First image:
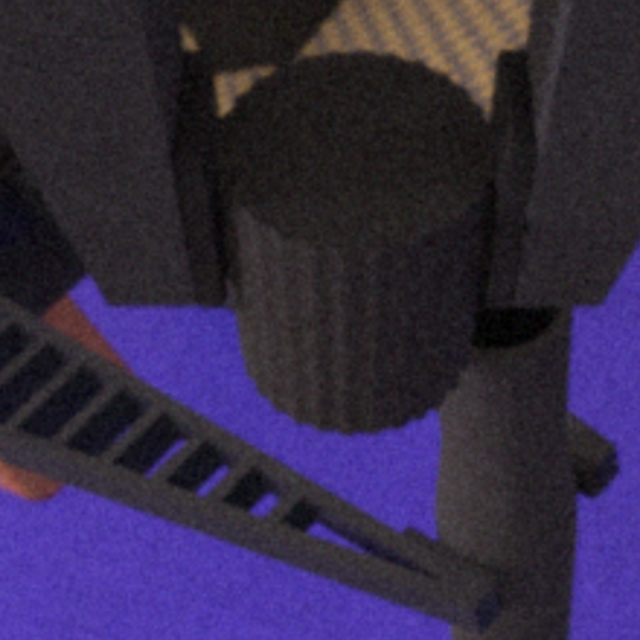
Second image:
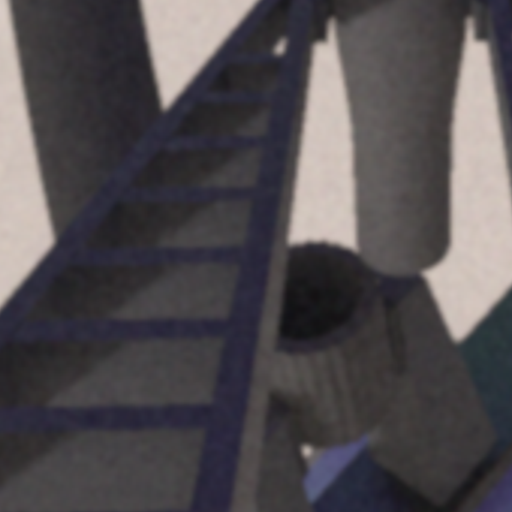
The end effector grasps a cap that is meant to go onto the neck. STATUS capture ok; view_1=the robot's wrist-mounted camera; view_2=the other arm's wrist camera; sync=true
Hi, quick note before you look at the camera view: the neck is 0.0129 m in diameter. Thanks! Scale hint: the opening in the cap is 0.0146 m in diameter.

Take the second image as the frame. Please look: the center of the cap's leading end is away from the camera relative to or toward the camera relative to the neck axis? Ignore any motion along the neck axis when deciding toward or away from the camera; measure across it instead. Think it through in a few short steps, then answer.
The second image: leading end at (307, 294), neck at (403, 242)
The first image: leading end at (355, 340), neck at (499, 301)
Let g be the gap along the axis, d the offset away from the second image's camera, and s the offset to the right in the second image
s ≈ -13.1 mm
In the second image it looks 6.6 mm out along the axis: 0.73 g - 0.69 d - 0.03 s = 6.6
In the first image it looks -12.1 mm across the axis (right is positive): 0.75 d + 0.67 s = -12.1
Solving: g = 4.3 mm, d = -4.4 mm
Answer: Toward

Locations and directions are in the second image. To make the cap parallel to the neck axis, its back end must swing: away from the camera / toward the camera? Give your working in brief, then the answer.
Leading end at (307, 294)
20 mm back along its center line: (328, 385)
If it were straight, that would be at (314, 396)
The difference has a component of 9.5 px away from the camera
At about 5.59 px/mm, that's 9.5 / 5.59 = 1.7 mm
Its back end leans asin(1.7 / 20) = 5° that way, so its leading end points toward the camera
Answer: Toward

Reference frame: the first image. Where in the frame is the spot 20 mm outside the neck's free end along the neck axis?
(494, 127)

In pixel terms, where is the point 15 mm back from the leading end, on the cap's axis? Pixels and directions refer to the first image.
(355, 211)

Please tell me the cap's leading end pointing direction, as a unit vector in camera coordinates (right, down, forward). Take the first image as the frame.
[0.00, 0.49, 0.87]

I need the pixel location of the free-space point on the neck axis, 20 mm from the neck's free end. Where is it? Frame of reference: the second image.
(405, 345)

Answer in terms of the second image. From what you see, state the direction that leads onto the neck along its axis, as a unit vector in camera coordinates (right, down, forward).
[0.00, -0.84, -0.55]

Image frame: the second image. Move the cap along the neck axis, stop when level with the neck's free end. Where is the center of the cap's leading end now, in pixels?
(306, 272)

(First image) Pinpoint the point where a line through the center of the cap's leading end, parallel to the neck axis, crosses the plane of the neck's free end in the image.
(361, 369)

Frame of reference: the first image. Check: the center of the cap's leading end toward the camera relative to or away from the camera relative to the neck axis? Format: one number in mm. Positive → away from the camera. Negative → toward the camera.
-5.6

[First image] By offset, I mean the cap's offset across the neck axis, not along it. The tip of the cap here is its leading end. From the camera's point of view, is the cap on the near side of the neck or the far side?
The near side.

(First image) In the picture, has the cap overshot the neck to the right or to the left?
It has overshot to the left.

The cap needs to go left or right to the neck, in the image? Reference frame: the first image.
Right
